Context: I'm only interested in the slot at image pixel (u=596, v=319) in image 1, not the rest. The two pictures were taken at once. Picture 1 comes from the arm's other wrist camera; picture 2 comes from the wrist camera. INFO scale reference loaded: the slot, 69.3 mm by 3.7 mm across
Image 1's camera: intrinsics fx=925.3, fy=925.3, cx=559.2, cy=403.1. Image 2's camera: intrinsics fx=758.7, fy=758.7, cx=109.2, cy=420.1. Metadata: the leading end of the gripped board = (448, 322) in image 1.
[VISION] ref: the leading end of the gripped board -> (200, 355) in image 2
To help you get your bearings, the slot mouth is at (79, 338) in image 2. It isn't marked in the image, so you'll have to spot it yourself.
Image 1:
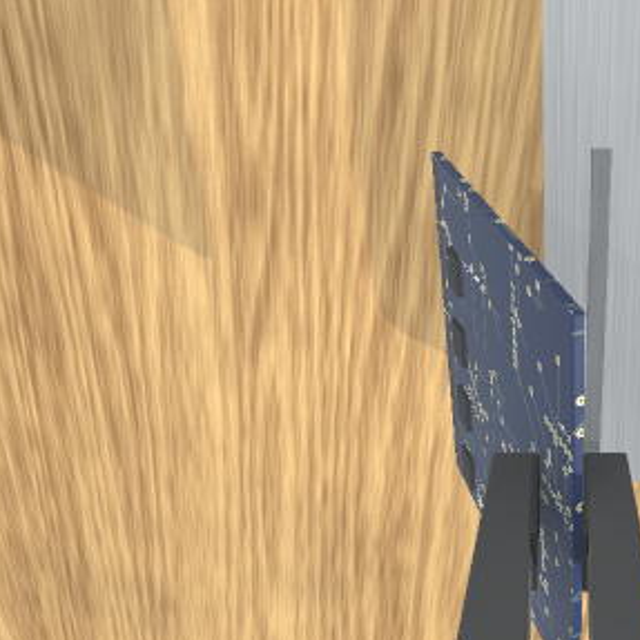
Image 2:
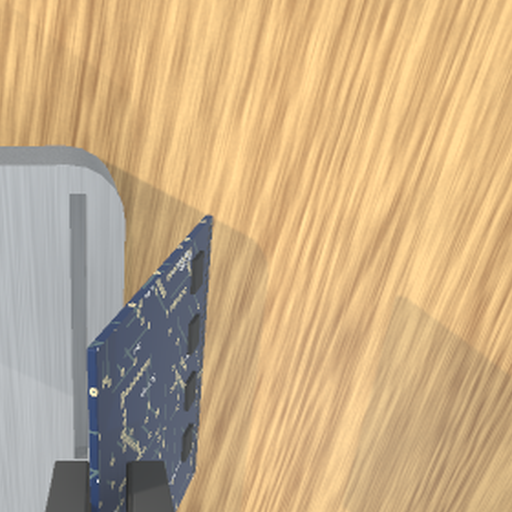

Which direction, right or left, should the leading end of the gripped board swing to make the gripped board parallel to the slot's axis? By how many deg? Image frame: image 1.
right, 25 deg
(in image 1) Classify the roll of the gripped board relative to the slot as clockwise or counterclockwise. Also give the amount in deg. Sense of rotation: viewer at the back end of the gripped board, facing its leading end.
counterclockwise, 1 deg
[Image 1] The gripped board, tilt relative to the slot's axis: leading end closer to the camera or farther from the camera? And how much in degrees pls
farther, 8 deg
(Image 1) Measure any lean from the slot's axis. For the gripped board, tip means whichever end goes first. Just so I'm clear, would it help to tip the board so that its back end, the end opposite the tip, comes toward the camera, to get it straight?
No
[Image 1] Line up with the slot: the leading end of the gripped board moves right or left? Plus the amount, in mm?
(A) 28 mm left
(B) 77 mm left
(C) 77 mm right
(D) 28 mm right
D
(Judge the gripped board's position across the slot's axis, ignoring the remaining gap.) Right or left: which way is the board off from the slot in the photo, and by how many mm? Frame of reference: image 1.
Left, 28 mm
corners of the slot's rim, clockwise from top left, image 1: (591, 148), (612, 148), (599, 457), (582, 456)
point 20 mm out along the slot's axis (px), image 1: (589, 371)
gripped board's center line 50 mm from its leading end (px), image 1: (535, 464)
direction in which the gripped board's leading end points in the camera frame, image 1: [-0.36, -0.50, 0.79]
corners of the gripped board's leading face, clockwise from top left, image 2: (205, 220), (213, 221), (196, 466), (190, 465)
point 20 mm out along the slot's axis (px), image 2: (84, 377)
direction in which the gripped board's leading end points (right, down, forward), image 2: [0.36, -0.50, 0.79]
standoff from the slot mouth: 7 mm
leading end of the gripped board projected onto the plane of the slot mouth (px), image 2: (194, 341)
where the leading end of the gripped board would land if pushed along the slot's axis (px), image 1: (455, 304)
